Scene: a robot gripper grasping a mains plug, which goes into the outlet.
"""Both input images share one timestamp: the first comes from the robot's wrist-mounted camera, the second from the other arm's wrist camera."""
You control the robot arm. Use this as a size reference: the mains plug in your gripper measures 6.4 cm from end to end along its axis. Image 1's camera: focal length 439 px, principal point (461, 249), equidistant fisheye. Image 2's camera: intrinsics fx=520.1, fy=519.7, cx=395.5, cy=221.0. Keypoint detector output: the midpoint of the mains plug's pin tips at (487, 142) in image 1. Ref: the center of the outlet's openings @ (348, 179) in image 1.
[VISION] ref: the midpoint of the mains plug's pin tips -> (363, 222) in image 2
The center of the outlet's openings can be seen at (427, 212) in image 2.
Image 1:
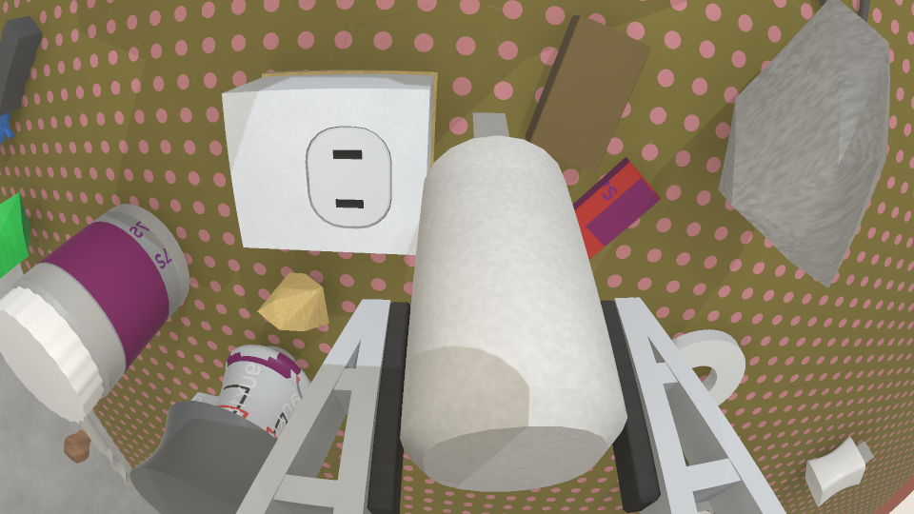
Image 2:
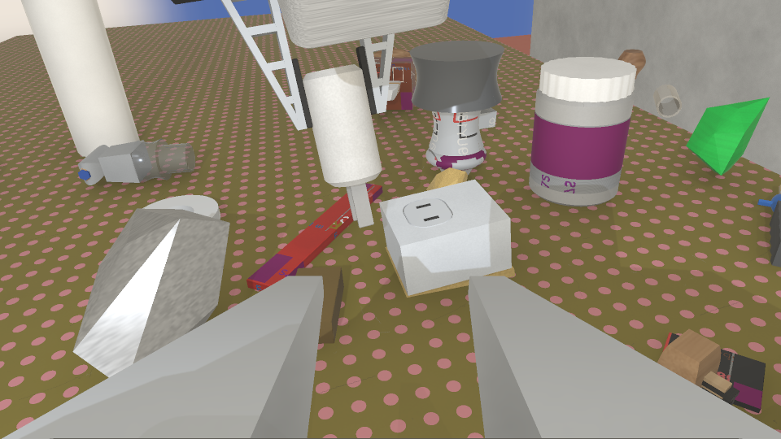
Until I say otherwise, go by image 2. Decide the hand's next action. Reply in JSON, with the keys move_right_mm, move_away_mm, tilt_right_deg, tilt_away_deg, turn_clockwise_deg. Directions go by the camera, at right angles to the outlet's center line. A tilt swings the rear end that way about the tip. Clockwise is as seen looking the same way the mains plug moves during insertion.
{"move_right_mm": 28.9, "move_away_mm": 18.4, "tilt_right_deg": 2, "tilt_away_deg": -14, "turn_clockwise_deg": 4}
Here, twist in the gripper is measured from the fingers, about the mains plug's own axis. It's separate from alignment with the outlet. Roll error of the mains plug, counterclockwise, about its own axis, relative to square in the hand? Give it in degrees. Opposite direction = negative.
0
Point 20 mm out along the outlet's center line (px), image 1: (327, 215)
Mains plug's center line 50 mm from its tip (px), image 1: (506, 356)
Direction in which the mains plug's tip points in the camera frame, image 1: [0.00, -0.70, 0.72]
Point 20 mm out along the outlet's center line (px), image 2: (422, 173)
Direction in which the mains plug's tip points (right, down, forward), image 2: [0.19, 0.94, 0.28]
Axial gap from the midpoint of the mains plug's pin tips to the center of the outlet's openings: 10.6 mm
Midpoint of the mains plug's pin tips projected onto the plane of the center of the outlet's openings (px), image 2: (367, 243)
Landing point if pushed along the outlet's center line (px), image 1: (484, 130)
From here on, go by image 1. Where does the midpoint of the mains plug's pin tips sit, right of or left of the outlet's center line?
Right
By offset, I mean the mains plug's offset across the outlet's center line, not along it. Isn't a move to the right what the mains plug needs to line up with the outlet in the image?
No
